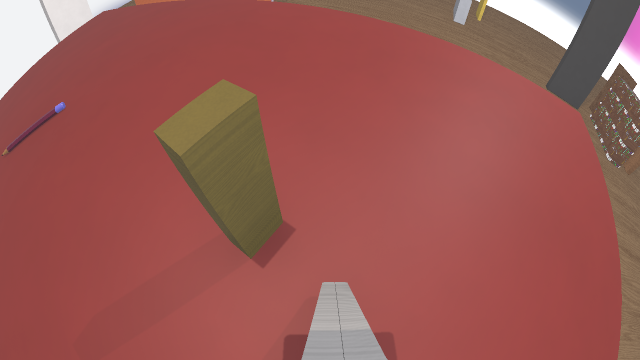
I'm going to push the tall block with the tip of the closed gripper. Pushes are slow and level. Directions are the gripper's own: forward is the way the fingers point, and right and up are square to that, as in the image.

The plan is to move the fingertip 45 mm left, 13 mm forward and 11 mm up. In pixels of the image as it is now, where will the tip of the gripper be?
(243, 249)

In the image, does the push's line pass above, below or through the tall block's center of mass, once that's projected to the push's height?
Below it

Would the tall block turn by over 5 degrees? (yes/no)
yes
